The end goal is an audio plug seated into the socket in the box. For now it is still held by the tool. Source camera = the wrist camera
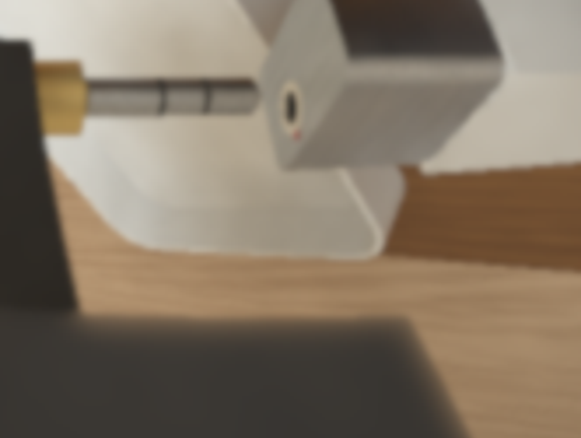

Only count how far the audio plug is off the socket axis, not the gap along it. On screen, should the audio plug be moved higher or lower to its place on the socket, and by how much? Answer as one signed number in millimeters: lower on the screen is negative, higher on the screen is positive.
-2 mm
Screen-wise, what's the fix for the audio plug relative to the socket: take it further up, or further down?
Take it further down on the screen.
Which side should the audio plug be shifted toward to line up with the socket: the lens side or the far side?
the far side
